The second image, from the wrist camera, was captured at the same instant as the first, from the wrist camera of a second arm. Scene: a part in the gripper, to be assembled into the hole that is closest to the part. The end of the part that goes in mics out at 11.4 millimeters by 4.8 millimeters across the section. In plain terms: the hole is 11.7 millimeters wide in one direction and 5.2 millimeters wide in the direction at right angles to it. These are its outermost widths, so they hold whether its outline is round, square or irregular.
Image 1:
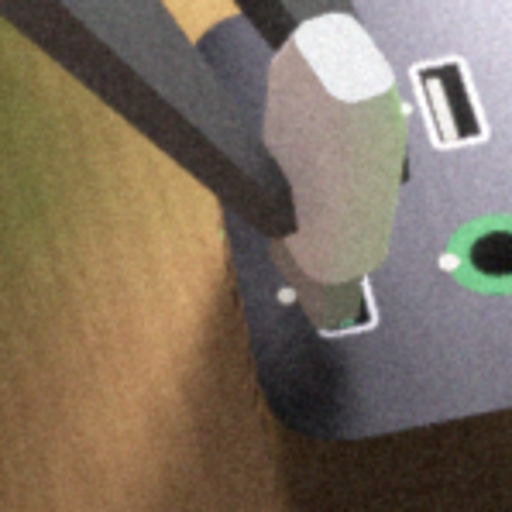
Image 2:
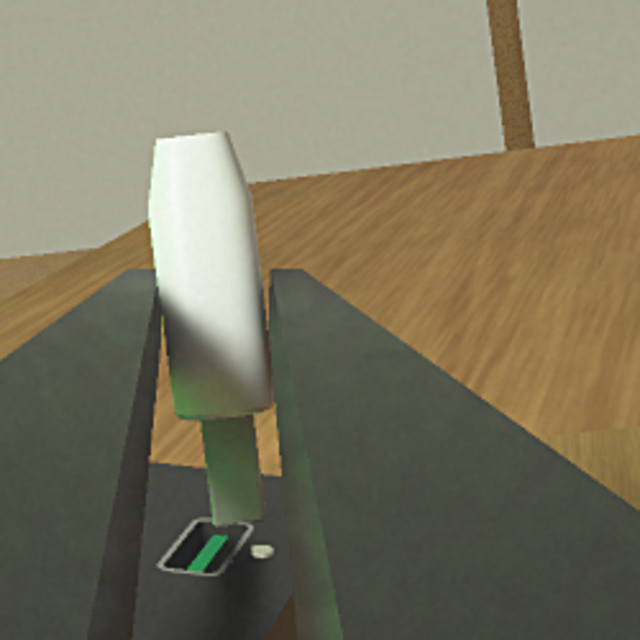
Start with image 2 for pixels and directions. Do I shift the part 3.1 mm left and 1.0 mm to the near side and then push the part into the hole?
Not yet. Swing the part's back end 7° right and 9° to the near side, pivoting on its leading end. Roll it 17° clockwise, as seen from its back end. Then make that move, and slide it straight in.

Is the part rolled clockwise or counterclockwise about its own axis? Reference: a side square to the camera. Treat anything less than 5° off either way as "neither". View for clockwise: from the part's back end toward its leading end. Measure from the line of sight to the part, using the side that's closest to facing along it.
neither

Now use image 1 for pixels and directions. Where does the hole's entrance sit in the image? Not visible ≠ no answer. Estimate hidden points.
[338, 287]

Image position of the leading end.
[313, 284]

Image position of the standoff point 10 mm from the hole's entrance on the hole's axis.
[328, 223]

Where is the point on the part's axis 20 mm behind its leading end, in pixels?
[329, 162]

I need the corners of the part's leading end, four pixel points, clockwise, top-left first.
[267, 252], [308, 236], [360, 317], [318, 333]

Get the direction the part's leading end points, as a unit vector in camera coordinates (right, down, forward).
[-0.04, 0.66, 0.75]

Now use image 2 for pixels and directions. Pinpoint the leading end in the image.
[239, 509]

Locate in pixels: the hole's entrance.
[207, 546]

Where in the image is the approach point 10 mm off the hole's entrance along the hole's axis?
[206, 446]

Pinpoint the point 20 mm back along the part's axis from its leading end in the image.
[213, 300]

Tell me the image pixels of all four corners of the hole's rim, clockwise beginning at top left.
[199, 519], [250, 526], [215, 574], [160, 567]

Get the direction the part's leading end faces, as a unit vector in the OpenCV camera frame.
[0.12, 0.98, 0.12]

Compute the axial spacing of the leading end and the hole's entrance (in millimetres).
3.3

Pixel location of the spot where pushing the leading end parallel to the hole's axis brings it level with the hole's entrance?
[239, 542]

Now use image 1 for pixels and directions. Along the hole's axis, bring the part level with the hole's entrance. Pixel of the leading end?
[316, 305]

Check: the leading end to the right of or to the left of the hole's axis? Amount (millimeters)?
2.5 mm left

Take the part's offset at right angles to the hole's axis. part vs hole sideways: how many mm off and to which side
2.5 mm, left
